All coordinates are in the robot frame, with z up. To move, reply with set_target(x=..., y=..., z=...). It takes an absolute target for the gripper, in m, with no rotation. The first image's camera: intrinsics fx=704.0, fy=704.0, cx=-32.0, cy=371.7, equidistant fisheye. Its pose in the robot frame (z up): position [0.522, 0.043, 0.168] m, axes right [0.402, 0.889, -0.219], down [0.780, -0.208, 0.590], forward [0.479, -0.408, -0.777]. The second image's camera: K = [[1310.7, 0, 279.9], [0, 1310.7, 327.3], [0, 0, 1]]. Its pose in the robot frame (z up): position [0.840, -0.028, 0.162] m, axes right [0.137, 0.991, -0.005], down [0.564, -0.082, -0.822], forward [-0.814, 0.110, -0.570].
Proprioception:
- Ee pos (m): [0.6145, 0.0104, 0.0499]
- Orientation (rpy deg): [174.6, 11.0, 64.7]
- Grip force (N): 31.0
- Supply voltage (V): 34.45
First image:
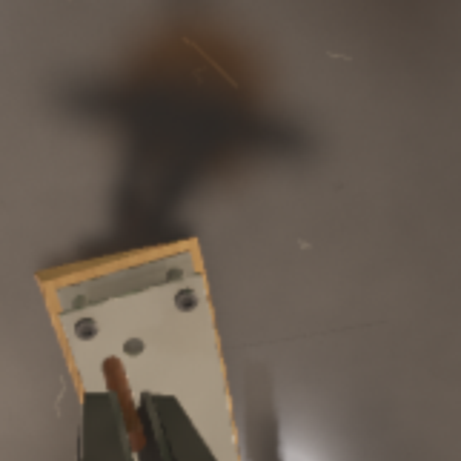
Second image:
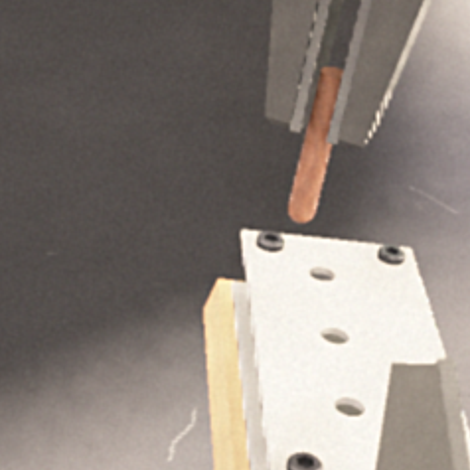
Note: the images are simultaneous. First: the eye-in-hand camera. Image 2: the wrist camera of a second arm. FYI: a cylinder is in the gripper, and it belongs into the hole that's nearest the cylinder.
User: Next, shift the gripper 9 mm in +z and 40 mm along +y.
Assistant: set_target(x=0.6145, y=0.0504, z=0.0589)
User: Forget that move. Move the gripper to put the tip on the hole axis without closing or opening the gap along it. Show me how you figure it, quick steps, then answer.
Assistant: Now at [0.6145, 0.0104, 0.0499]
Move by [0.0044, 0.0058, -0.0011]
x: 0.6145 + 0.0044 = 0.6189
y: 0.0104 + 0.0058 = 0.0162
z: 0.0499 - 0.0011 = 0.0488
Answer: set_target(x=0.6189, y=0.0162, z=0.0488)
